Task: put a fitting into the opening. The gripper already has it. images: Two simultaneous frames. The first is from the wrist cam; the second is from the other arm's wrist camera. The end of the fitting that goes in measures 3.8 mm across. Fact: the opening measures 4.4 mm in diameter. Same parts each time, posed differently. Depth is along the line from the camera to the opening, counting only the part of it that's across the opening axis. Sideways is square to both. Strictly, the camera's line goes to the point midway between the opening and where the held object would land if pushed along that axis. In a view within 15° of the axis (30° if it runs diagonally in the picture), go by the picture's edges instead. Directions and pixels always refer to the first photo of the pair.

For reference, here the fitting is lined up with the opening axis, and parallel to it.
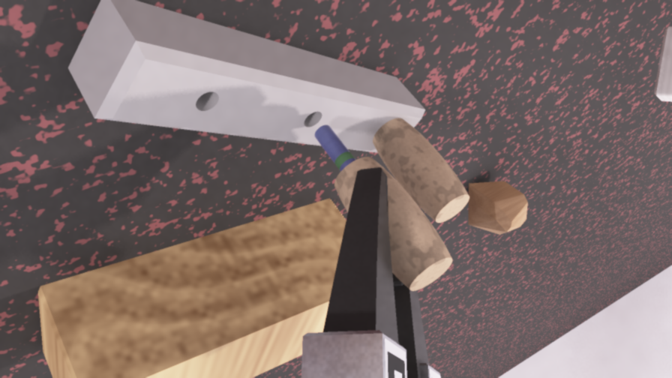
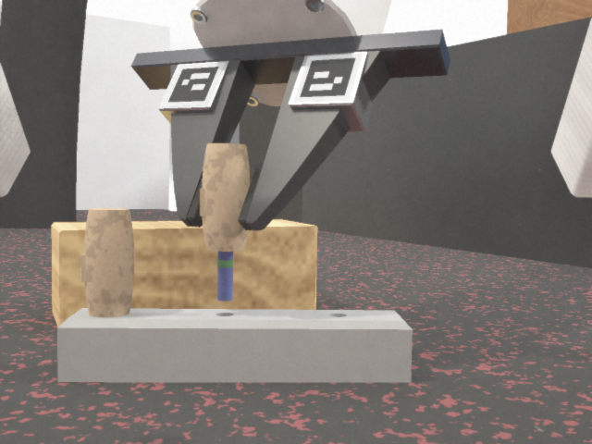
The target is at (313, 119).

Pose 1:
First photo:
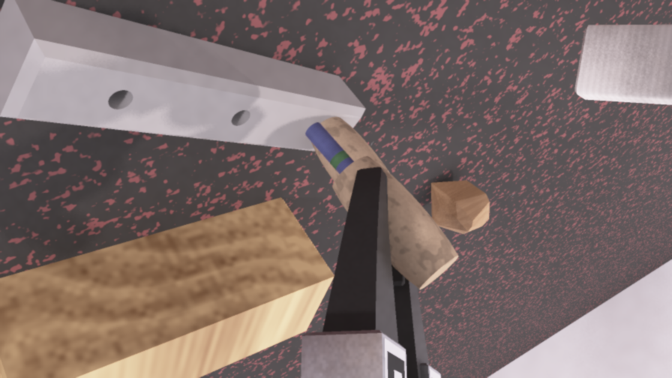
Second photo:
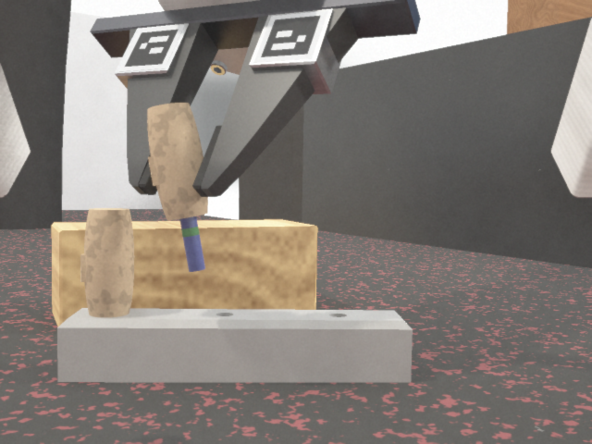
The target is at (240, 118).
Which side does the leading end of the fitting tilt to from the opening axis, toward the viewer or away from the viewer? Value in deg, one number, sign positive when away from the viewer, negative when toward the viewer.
-9.5

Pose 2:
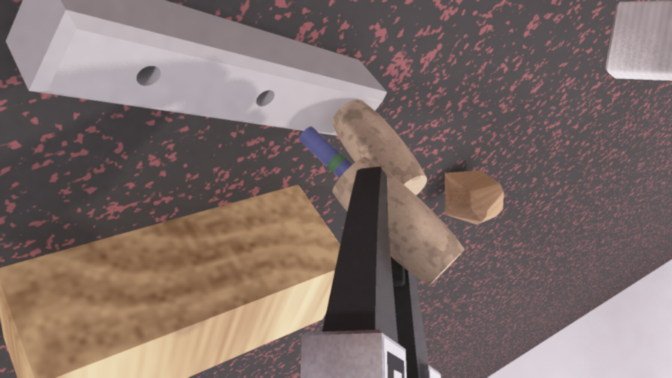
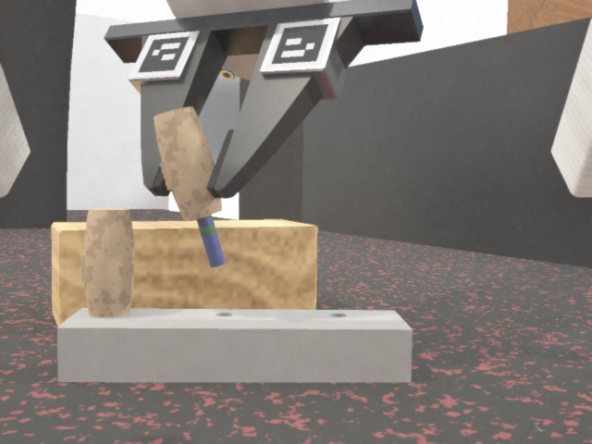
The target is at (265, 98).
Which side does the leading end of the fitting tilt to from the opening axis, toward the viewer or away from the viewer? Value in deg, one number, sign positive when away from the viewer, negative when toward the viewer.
-13.5
